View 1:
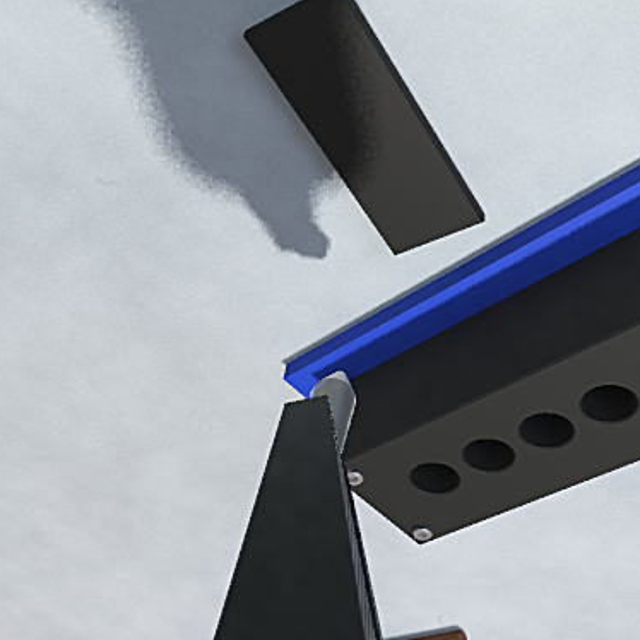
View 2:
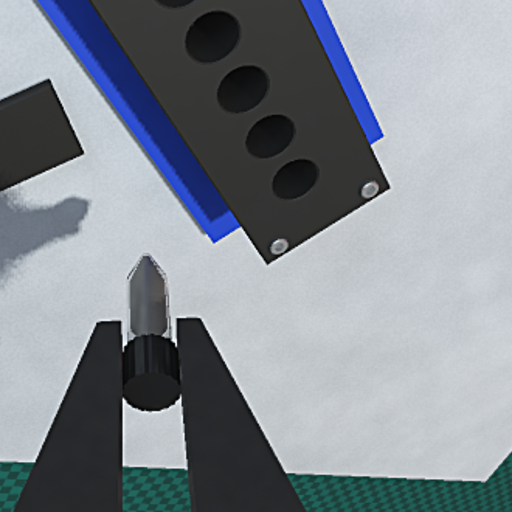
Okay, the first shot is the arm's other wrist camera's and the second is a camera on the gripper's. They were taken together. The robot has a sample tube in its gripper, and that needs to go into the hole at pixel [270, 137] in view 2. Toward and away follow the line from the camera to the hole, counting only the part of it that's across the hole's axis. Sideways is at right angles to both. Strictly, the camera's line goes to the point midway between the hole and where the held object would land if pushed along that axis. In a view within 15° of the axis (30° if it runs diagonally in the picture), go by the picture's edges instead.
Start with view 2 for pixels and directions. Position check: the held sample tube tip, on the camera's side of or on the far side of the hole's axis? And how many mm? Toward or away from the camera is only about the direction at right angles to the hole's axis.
13 mm to the far side
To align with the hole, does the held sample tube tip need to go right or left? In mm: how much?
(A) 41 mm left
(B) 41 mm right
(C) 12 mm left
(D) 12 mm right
B
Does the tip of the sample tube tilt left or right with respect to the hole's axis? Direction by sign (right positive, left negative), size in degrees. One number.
+13
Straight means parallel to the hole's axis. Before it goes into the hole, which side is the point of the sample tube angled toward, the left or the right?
It's angled toward the right.
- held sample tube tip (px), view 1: (340,375)
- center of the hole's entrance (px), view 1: (488,456)
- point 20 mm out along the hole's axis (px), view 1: (488,526)
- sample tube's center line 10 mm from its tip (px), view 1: (332,399)
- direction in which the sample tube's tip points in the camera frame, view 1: [0.20, -0.41, 0.89]
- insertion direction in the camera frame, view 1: [0.14, -0.63, 0.76]
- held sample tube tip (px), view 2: (146,256)
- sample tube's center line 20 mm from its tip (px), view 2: (148,313)
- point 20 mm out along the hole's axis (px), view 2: (306,184)
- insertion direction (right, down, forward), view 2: [-0.27, -0.54, 0.79]
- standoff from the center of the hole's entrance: 0 mm
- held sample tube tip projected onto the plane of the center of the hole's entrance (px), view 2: (145,255)
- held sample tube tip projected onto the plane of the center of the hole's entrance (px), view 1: (340,374)
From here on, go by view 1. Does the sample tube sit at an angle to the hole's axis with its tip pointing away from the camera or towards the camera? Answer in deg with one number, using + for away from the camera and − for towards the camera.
+14
